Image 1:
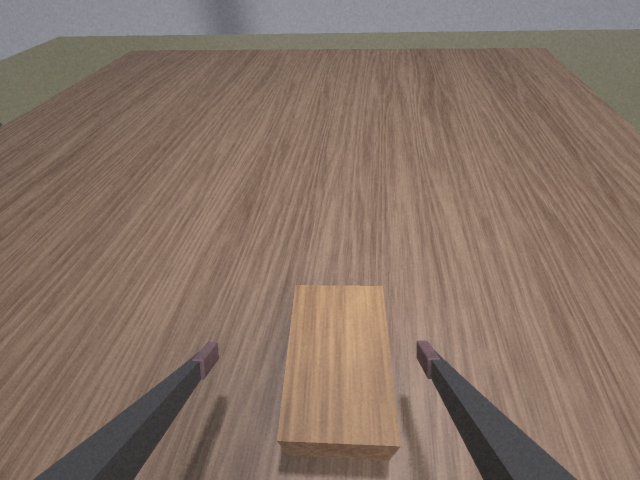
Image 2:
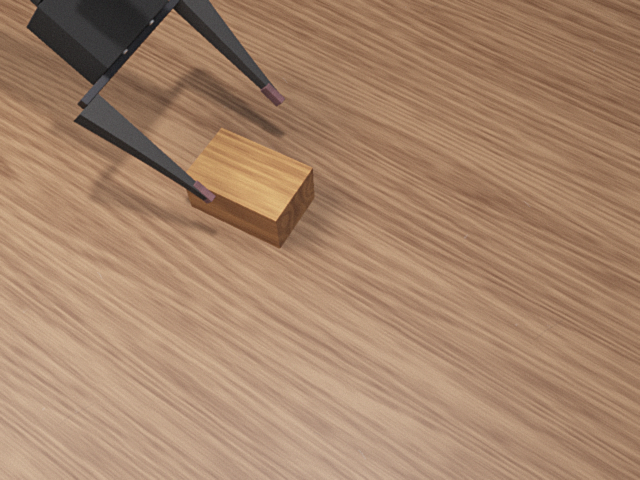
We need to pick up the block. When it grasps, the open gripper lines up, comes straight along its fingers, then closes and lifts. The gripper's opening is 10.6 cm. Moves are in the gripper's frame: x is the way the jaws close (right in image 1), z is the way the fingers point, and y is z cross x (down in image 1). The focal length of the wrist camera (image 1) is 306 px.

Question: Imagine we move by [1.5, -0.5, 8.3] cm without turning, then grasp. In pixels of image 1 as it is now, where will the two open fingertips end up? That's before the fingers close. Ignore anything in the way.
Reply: [273, 294] and [406, 292]

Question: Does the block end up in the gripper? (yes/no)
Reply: yes
